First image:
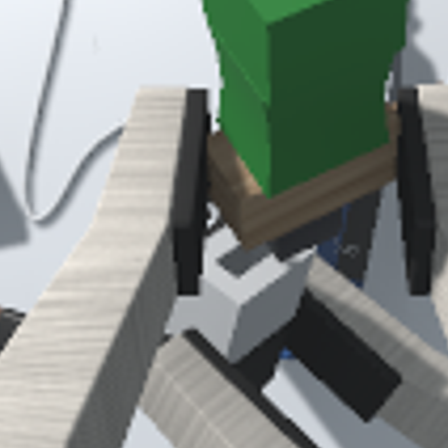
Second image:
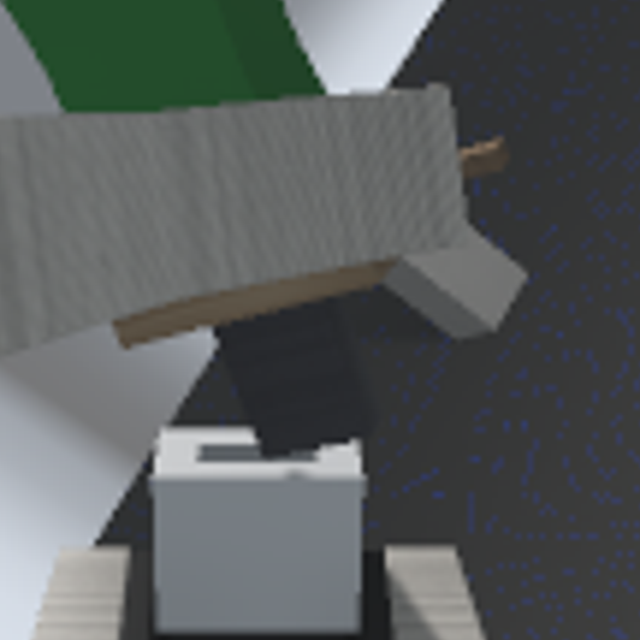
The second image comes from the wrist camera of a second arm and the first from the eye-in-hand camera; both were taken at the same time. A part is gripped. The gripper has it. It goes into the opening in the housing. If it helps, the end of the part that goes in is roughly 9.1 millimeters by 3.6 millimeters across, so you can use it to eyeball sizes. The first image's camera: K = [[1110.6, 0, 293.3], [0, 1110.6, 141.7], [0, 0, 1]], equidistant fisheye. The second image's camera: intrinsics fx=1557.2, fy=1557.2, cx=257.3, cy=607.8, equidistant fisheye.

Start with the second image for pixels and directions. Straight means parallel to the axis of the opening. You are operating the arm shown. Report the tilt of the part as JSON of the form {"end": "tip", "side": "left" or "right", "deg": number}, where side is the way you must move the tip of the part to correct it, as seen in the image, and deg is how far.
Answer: {"end": "tip", "side": "left", "deg": 21}

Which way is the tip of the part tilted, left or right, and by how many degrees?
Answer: Right, 21 degrees

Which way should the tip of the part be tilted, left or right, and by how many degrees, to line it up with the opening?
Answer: Left, 21 degrees

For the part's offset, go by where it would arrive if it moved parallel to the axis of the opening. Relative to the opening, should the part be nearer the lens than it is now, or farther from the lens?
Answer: Farther

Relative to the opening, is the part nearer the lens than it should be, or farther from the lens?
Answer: Nearer

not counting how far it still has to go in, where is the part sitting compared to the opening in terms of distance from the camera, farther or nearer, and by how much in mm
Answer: nearer, 4.1 mm

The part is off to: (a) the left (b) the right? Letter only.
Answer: b

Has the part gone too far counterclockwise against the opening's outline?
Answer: No

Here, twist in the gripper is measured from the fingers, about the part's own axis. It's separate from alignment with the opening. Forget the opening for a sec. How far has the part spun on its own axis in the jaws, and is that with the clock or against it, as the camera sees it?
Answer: 29 degrees against the clock
